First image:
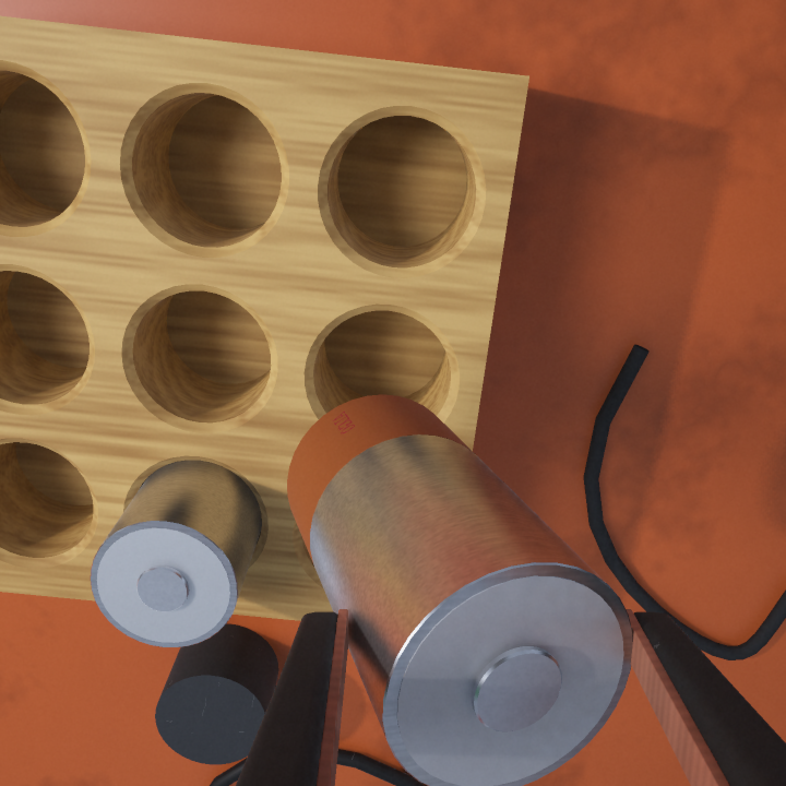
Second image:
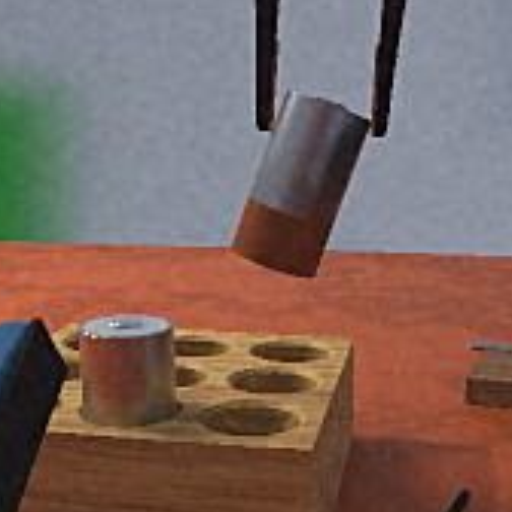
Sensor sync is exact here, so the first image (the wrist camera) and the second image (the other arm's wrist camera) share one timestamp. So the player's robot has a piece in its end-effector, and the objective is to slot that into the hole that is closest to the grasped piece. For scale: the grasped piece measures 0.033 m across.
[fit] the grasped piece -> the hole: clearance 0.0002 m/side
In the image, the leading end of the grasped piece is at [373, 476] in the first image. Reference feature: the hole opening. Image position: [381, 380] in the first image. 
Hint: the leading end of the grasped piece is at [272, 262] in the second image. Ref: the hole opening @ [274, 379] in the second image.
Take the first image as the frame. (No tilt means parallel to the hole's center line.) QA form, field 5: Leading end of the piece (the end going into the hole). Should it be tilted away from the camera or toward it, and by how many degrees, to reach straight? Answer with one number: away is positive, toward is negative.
-2°
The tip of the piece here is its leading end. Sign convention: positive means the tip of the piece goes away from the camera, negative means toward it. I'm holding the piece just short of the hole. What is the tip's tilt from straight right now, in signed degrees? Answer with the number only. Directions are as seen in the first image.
2
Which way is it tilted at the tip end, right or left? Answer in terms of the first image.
left
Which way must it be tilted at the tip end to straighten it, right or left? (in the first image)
right
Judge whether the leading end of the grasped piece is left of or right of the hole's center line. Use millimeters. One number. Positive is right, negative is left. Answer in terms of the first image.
0
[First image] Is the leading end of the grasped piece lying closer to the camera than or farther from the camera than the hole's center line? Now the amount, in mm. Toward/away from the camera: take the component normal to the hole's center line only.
4 mm farther
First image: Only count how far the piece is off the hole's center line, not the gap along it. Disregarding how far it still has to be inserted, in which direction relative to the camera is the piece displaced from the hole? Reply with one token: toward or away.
away
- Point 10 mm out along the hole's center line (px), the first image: [380, 394]
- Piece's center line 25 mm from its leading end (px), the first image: [416, 541]
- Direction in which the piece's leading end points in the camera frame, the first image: [-0.30, -0.32, 0.90]
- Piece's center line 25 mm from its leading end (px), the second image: [295, 198]
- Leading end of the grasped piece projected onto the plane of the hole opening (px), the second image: [272, 382]
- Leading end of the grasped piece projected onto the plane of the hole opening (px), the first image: [380, 393]
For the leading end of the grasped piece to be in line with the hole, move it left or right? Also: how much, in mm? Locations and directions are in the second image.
1 mm right
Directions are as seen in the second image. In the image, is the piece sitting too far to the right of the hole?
No
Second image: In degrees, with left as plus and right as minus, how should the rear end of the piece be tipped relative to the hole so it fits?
+18°
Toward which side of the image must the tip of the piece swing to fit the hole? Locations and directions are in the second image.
Right
